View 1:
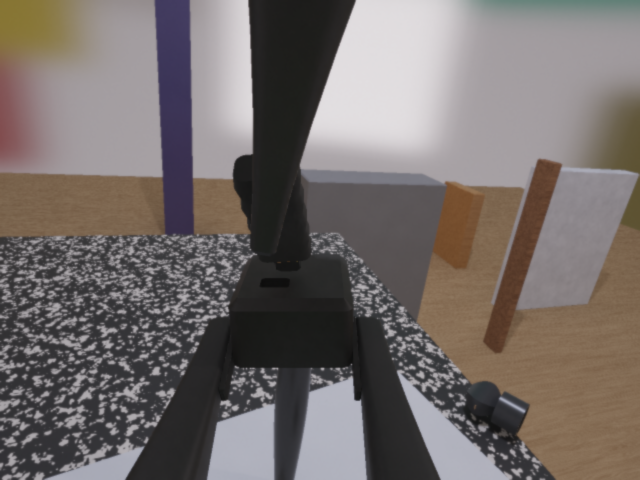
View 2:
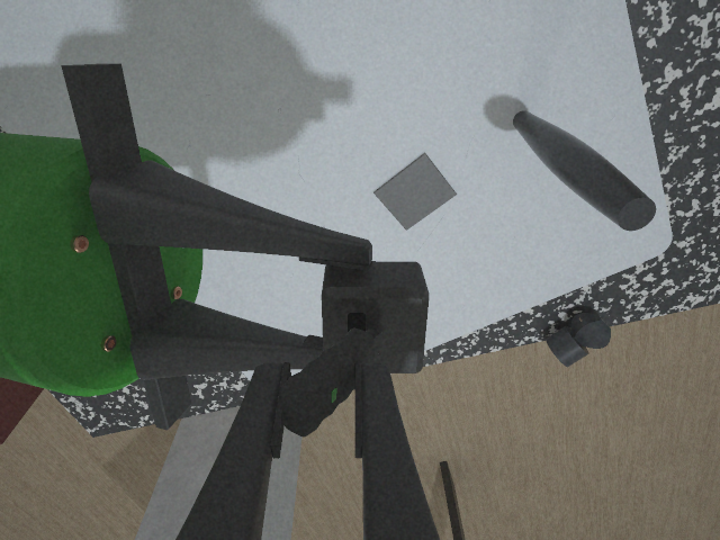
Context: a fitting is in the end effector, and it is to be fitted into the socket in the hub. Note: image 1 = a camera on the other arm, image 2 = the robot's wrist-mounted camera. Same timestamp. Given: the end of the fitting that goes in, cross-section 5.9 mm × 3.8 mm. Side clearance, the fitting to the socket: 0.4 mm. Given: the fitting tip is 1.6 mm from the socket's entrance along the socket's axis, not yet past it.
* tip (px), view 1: [289, 266]
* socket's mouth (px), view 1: [274, 282]
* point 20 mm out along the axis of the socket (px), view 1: [270, 199]
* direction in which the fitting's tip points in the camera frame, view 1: [0.07, 0.58, 0.81]
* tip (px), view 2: [377, 337]
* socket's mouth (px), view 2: [356, 324]
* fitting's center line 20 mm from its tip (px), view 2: [332, 377]
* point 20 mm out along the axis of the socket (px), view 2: [357, 375]
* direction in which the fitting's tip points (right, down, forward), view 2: [0.52, -0.32, 0.79]
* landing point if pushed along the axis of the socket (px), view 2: [376, 334]
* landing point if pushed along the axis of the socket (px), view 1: [289, 272]
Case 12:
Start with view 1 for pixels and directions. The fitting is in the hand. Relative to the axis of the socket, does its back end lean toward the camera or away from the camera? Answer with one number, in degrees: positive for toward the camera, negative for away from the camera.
32
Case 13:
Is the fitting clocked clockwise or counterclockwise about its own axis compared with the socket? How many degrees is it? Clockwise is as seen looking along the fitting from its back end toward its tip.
0 deg
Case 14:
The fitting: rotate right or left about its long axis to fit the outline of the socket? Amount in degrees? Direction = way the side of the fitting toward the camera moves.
0 deg
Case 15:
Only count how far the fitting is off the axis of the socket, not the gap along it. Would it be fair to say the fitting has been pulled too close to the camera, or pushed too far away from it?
pushed
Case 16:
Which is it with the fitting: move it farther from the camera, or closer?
Move it closer to the camera, 4.8 mm.
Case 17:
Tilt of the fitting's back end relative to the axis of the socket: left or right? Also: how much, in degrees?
7 deg left
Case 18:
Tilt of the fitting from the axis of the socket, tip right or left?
right
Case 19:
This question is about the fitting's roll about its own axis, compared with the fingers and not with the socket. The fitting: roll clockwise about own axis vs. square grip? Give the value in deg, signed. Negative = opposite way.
1
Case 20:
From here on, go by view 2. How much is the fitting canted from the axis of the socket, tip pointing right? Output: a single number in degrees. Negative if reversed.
32
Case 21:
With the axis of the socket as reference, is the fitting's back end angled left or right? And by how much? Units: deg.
32 deg left
